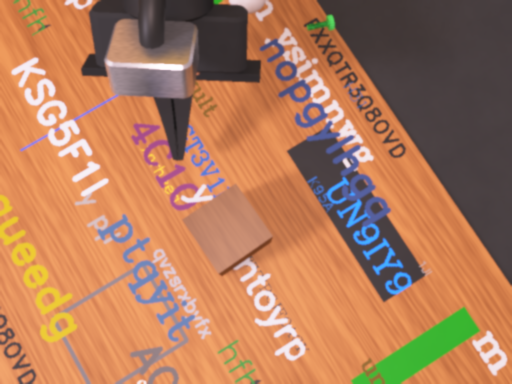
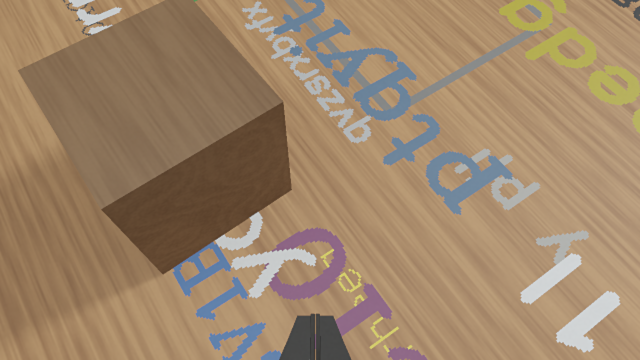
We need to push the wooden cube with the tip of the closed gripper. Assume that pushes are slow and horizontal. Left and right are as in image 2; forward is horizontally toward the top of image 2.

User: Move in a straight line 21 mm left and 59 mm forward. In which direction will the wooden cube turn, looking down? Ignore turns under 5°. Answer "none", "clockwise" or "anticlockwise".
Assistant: anticlockwise

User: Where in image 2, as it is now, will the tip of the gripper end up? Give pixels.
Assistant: [238, 112]

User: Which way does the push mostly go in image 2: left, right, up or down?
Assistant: up
